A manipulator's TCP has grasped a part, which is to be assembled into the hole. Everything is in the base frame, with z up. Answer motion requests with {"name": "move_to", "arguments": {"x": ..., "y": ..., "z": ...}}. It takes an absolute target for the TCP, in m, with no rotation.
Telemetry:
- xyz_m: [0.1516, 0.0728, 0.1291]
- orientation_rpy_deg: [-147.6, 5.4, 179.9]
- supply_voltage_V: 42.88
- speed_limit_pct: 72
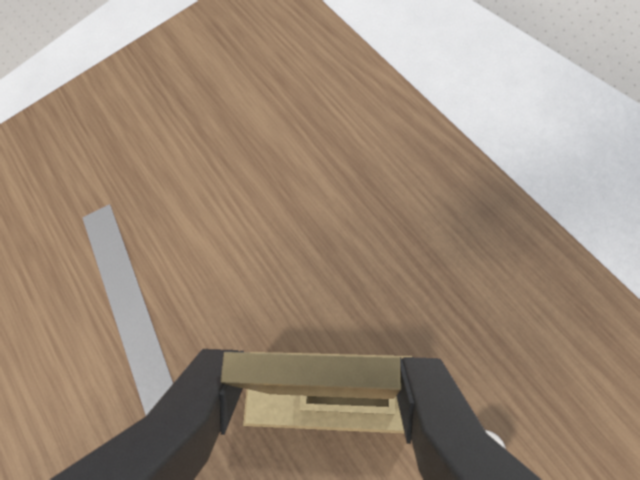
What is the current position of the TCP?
[0.1516, 0.0728, 0.1291]
